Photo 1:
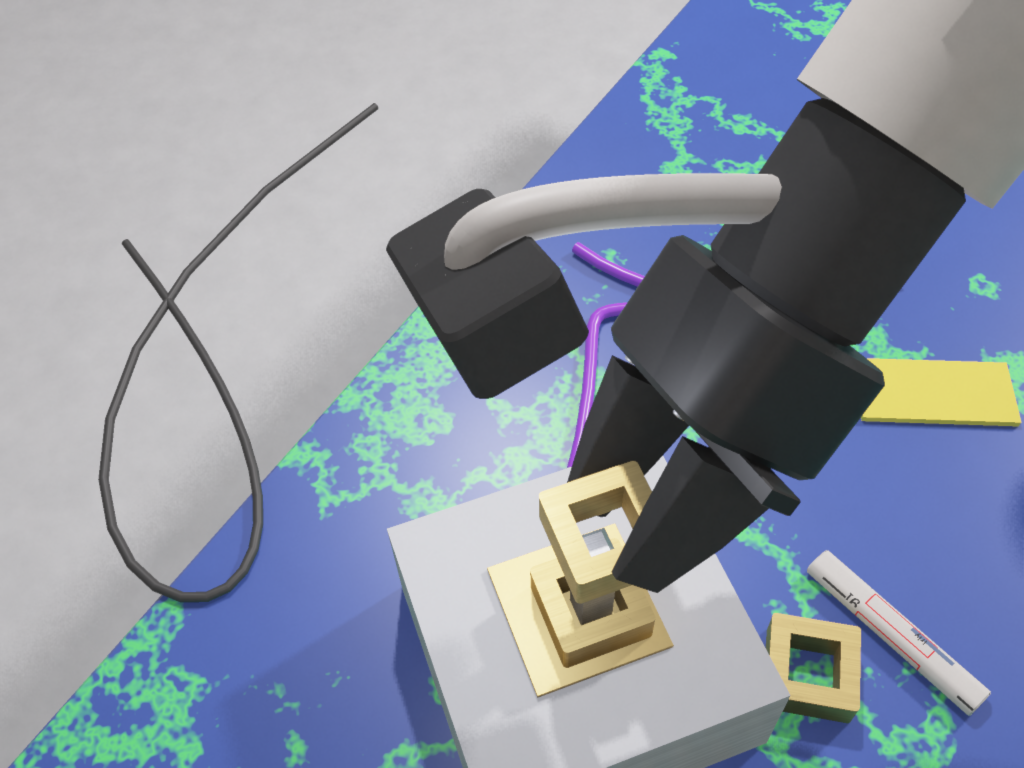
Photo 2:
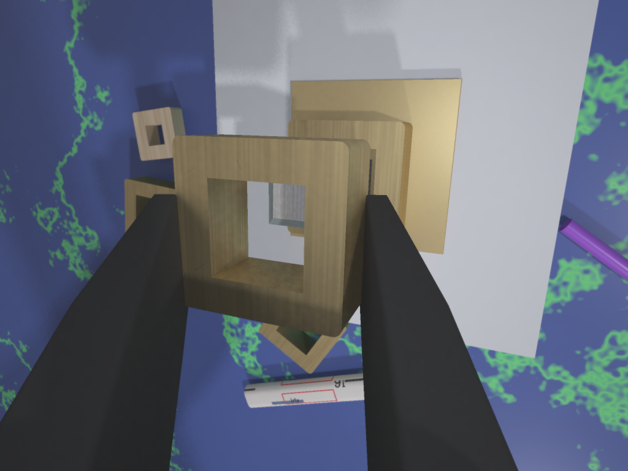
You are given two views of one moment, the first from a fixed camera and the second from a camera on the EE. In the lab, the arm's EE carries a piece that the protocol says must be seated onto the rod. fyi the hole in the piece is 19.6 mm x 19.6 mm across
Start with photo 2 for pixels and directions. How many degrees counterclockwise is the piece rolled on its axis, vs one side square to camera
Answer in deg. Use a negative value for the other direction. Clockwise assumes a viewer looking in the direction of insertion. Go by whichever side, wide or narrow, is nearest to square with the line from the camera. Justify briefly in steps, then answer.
Across its leading end, its midline runs from (287, 294) to (288, 136)
Square to the camera, that would run from (321, 291) to (252, 145)
So it's rolled about 29° clockwise
=> -29

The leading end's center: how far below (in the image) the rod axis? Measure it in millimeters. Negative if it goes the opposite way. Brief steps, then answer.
Leading end at (287, 219), rod at (289, 201)
Gap along the axis ≈ 0.2 mm
Pushed straight on, it lands at (288, 219)
Its miss has a component of 15.4 px toward the bottom of the picture
Scale that way ≈ 4.69 px/mm
Offset = 15.4 / 4.69 = 3.3 mm
=> 3.3

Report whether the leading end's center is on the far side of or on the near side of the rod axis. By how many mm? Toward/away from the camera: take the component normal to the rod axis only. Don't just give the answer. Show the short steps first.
Photo 2: leading end at (287, 219), rod at (289, 201)
Photo 1: leading end at (606, 541), rod at (595, 545)
Let g be the gap along the axis, d the offset away from photo 2's camera, and s the offset downward in photo 2
s ≈ 3.3 mm
In photo 2 it looks 1.6 mm out along the axis: 0.44 g + 0.9 d - 0.04 s = 1.6
In photo 1 it looks 1.4 mm out along the axis: 0.46 g - 0.54 d + 0.71 s = 1.4
Solving: g = 0.1 mm, d = 1.9 mm
=> Far side, 1.9 mm
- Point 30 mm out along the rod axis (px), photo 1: (598, 499)
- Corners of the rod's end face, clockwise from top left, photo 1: (579, 539), (601, 531), (610, 551), (588, 559)
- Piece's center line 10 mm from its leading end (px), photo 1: (607, 527)
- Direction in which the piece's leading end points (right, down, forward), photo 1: [0.03, 0.58, 0.81]
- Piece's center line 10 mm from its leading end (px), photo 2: (266, 229)
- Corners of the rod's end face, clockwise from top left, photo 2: (272, 182), (306, 185), (305, 221), (272, 217)
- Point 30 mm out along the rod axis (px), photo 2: (205, 234)
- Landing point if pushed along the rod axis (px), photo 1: (606, 541)

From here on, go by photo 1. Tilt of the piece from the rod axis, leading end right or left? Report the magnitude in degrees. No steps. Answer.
0°
